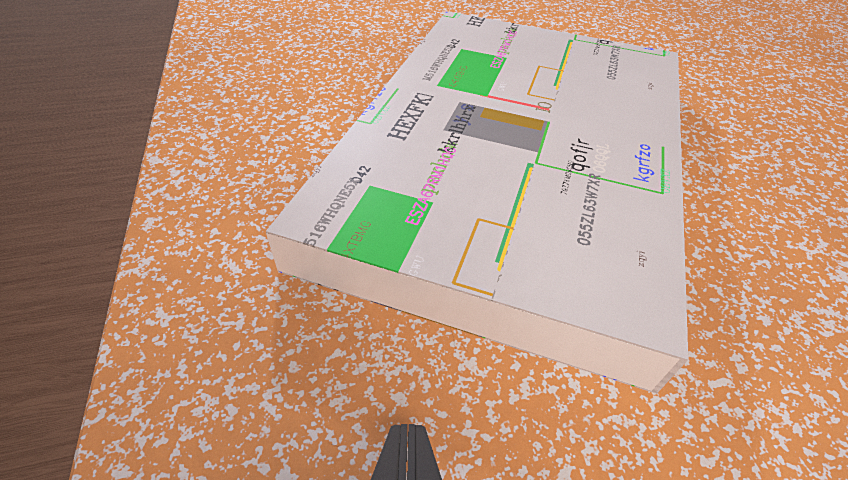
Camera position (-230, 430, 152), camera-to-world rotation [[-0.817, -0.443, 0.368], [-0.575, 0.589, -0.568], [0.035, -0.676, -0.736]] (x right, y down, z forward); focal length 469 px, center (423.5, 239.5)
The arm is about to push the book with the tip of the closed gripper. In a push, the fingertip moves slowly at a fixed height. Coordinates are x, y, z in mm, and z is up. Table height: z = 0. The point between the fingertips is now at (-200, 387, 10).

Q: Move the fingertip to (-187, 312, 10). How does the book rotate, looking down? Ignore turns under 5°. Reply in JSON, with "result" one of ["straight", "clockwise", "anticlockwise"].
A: {"result": "straight"}

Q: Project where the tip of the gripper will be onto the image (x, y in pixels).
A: (492, 259)

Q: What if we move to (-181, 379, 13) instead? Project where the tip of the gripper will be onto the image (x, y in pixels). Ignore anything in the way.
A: (375, 371)

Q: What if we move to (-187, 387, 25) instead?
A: (372, 385)

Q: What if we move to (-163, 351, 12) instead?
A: (386, 291)

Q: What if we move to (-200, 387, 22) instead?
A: (408, 415)
